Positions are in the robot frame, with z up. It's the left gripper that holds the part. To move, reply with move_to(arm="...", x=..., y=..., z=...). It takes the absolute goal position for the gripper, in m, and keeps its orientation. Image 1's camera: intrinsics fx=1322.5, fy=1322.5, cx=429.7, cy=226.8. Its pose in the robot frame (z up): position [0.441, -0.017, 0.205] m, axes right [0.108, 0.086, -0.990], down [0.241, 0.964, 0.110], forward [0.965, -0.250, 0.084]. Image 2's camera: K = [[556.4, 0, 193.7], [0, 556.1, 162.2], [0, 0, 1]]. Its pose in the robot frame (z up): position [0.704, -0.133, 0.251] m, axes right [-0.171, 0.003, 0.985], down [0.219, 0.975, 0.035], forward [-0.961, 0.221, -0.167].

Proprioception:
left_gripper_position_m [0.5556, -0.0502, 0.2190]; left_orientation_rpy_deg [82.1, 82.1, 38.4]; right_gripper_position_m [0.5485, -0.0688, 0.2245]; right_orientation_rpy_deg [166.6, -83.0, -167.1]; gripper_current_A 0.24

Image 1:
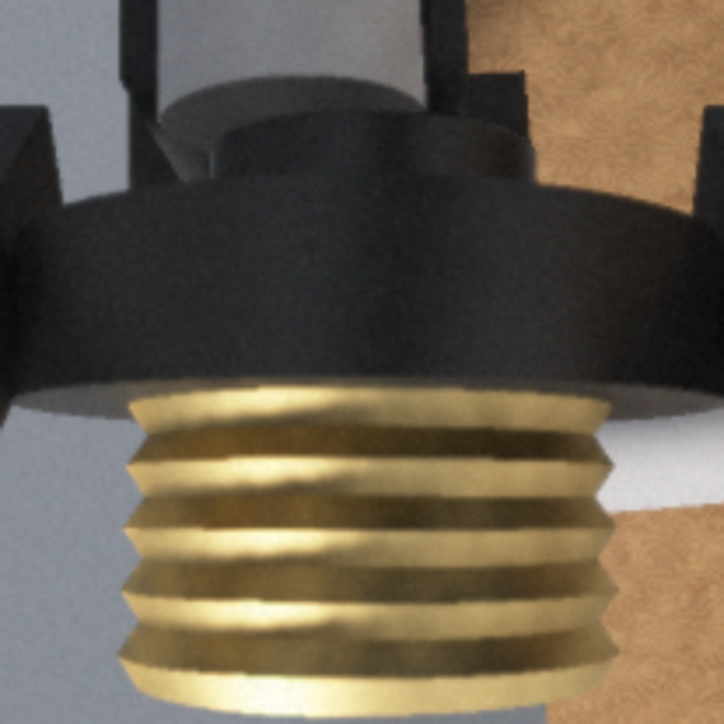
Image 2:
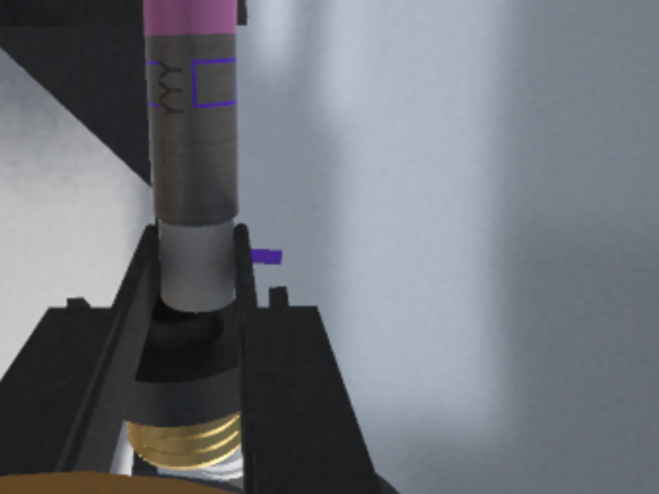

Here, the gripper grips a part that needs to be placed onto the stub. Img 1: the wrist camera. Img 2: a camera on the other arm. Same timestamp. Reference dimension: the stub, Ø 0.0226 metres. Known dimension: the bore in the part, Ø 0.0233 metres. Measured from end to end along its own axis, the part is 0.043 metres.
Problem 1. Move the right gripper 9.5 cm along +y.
move_to(arm="right", x=0.5485, y=0.0262, z=0.2245)
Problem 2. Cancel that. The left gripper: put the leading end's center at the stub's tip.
move_to(arm="left", x=0.5538, y=-0.0534, z=0.2255)
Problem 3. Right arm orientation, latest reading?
[166.6, -83.0, -167.1]
